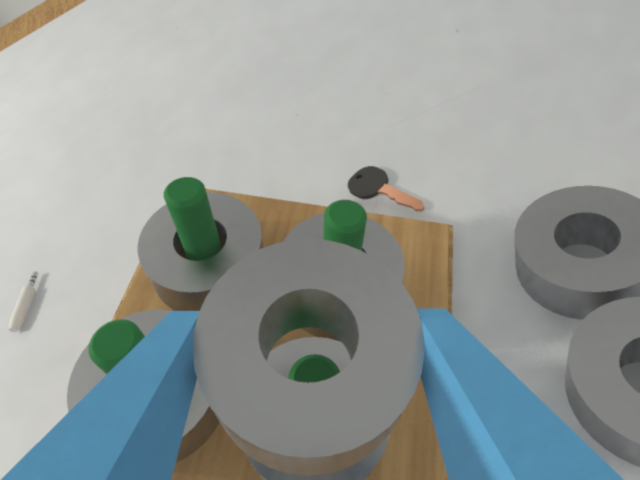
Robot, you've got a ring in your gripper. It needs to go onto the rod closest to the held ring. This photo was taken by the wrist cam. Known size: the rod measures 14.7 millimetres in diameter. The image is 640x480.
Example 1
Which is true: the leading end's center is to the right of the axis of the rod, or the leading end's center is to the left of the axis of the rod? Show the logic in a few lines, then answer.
Leading end at (308, 367), rod at (314, 378)
Gap along the axis ≈ 8.5 mm
Pushed straight on, it lands at (309, 378)
Its miss has a component of 5.9 px to the left
Scale that way ≈ 3.74 px/mm
Offset = 5.9 / 3.74 = 1.6 mm
=> Left
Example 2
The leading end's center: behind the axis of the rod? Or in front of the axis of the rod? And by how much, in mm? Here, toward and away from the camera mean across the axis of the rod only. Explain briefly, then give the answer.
Leading end at (308, 367), rod at (314, 378)
Gap along the axis ≈ 8.5 mm
Pushed straight on, it lands at (309, 378)
Its miss has a component of 0.3 px toward the viewer
Scale that way ≈ 3.69 px/mm
Offset = 0.3 / 3.69 = 0.1 mm
=> 0.1 mm in front
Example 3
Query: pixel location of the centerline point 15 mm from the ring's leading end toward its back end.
(308, 343)
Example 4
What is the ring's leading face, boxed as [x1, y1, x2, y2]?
[210, 282, 407, 475]
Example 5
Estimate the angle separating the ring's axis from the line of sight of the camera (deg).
20
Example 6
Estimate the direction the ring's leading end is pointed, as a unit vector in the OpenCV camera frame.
[0.00, 0.57, 0.82]
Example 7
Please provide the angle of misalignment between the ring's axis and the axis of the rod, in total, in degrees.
0
